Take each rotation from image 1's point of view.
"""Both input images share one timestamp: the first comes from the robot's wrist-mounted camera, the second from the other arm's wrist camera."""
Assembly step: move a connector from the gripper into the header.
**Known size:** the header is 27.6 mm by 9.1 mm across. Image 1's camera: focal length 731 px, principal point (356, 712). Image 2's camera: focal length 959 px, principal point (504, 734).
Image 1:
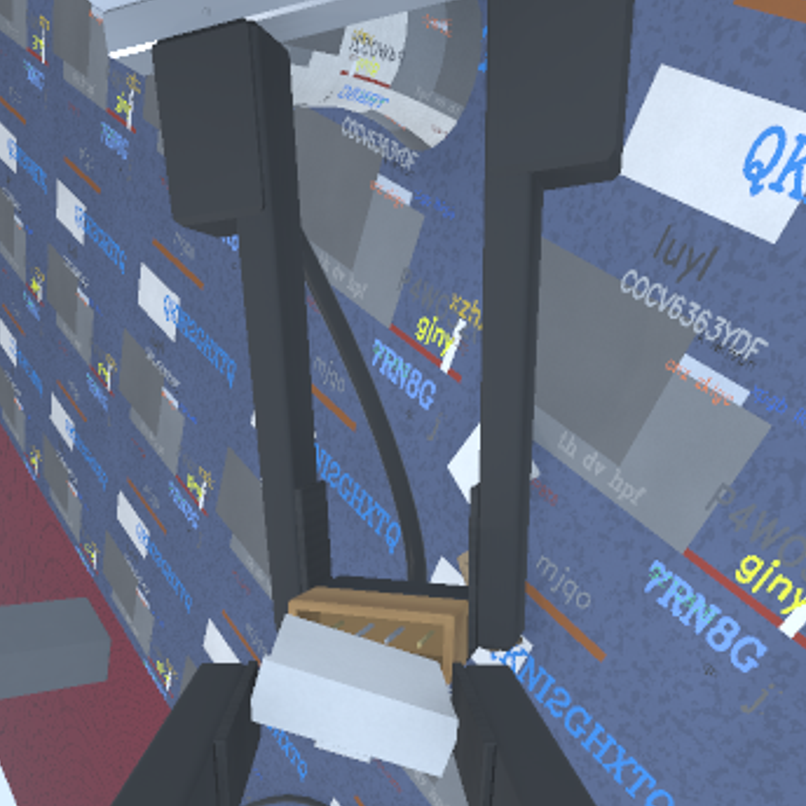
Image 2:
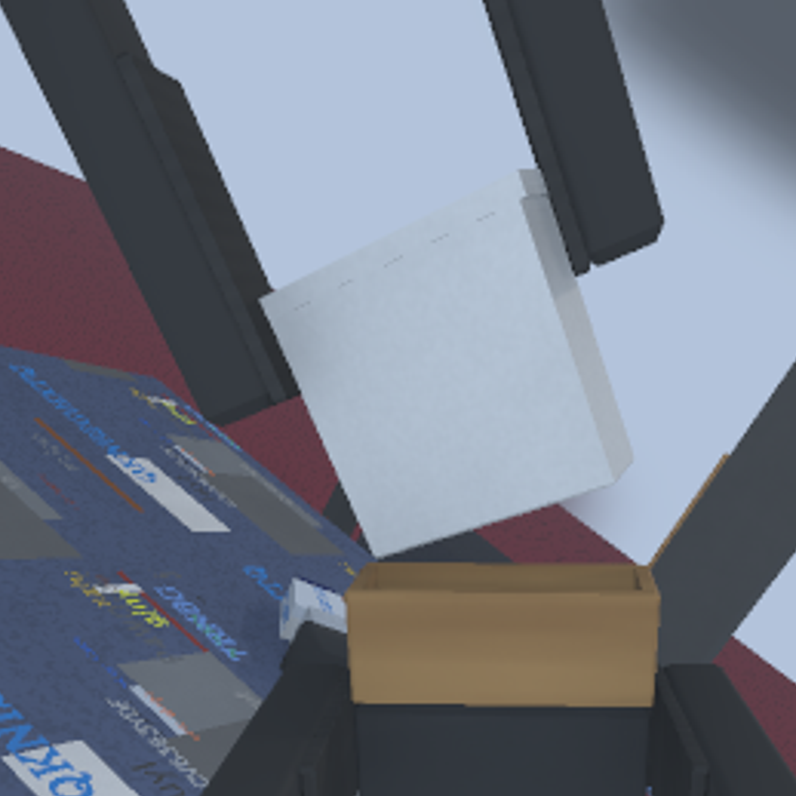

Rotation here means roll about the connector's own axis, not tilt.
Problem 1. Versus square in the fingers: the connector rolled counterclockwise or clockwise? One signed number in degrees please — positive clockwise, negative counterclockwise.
+18
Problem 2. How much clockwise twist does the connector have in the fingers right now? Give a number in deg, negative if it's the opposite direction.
+18
